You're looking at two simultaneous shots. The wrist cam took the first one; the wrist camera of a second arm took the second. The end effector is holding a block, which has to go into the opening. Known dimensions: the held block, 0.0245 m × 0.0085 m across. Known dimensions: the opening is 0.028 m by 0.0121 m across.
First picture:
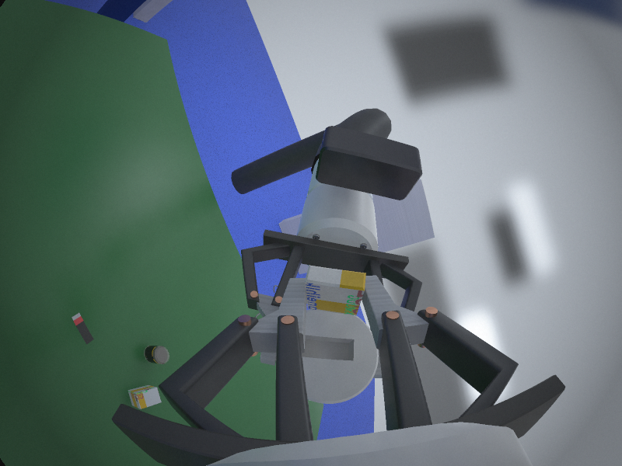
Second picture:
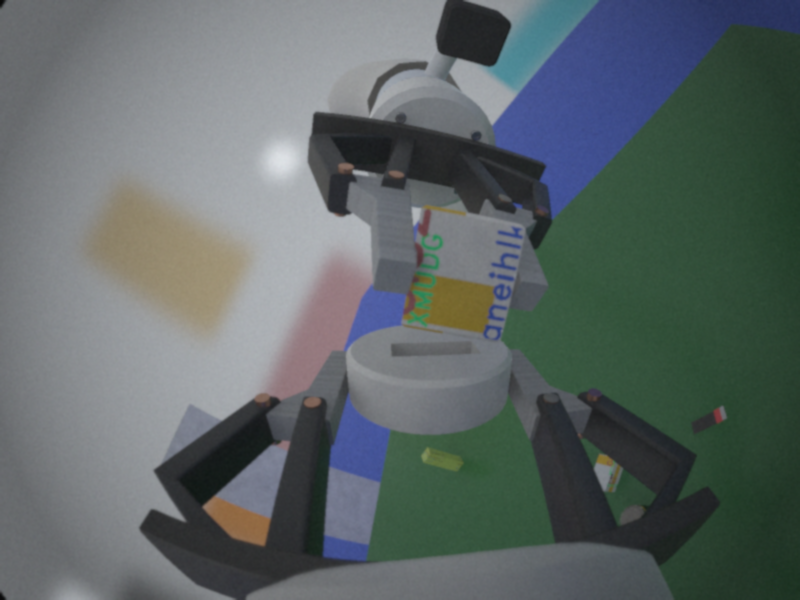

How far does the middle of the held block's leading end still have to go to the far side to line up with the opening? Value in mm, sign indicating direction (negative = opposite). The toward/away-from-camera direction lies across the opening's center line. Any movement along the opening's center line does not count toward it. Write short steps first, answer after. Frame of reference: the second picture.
The second picture: leading end at (449, 330), opening at (434, 348)
The first picture: leading end at (333, 305), opening at (328, 348)
Let g be the gap along the axis, d the offset away from the second picture's camera, and s the offset to the right in the second picture
s ≈ 4.2 mm
In the second picture it looks 4.6 mm out along the axis: 0.94 g + 0.35 d - 0.01 s = 4.6
In the first picture it looks 16.9 mm out along the axis: 0.26 g - 0.81 d - 0.53 s = 16.9
Solving: g = 12.3 mm, d = -19.7 mm
Answer: 19.7
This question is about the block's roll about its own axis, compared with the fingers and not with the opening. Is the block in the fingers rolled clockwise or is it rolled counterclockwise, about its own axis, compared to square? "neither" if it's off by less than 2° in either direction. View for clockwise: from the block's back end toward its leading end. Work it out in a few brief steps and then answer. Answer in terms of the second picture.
Across its leading end, its midline runs from (405, 322) to (492, 337)
Square in the fingers, that would run from (405, 325) to (489, 334)
So it's rolled about 12° clockwise
Answer: Clockwise
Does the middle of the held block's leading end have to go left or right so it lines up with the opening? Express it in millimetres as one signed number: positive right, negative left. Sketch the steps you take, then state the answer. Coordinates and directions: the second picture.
Leading end at (449, 330), opening at (434, 348)
Gap along the axis ≈ 12.3 mm
Pushed straight in, it lands at (448, 374)
Its miss has a component of 14.3 px right
Scale that way ≈ 3.39 px/mm
Offset = 14.3 / 3.39 = 4.2 mm
Answer: -4.2
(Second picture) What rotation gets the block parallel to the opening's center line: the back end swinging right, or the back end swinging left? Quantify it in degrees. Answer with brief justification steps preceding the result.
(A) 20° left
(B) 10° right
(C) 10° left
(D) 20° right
Leading end at (449, 330)
20 mm back along its center line: (465, 252)
If it were straight, that would be at (451, 250)
The difference has a component of 14.6 px right
At about 4.15 px/mm, that's 14.6 / 4.15 = 3.5 mm
Its back end leans asin(3.5 / 20) = 10° that way, so its leading end points left
Answer: C
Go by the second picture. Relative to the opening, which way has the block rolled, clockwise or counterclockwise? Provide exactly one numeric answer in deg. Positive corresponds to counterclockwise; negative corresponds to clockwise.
-6
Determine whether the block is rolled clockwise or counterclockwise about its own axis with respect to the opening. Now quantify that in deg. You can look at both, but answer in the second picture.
Clockwise, 6°
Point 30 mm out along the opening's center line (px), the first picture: (341, 335)
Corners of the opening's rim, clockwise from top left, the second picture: (391, 343), (471, 340), (481, 353), (391, 356)
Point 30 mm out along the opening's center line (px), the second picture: (435, 255)
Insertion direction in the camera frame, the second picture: [0.01, 0.98, 0.20]
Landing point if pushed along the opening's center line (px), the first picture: (328, 313)
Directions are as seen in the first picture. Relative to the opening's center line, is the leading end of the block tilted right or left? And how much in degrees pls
Right, 10°
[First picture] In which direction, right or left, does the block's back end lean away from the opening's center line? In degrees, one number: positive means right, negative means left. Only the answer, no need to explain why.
-10
